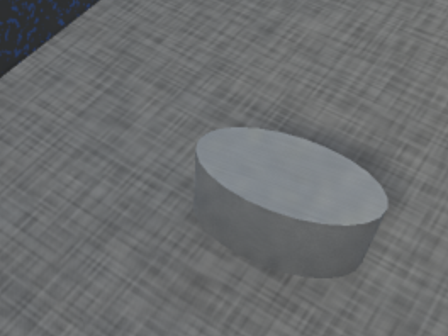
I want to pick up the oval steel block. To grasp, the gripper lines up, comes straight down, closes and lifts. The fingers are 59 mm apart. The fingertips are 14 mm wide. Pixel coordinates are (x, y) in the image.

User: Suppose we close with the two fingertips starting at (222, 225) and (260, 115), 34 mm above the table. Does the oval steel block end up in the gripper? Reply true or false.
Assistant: true
